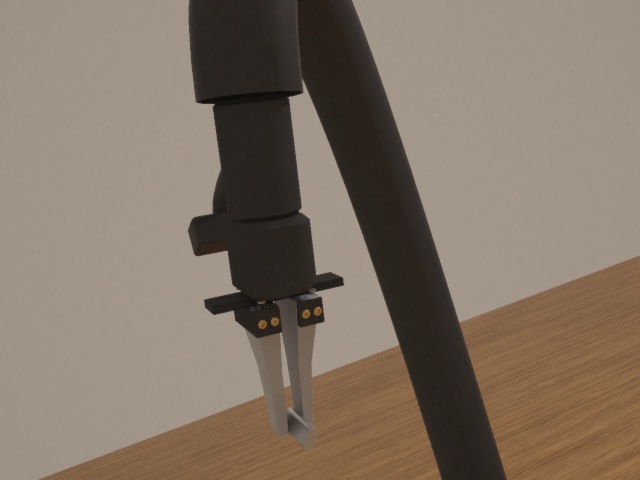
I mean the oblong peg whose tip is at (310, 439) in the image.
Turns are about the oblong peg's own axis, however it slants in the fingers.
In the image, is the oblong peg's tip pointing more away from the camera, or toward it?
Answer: toward
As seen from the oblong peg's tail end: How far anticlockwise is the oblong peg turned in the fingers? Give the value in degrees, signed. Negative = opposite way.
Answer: 31
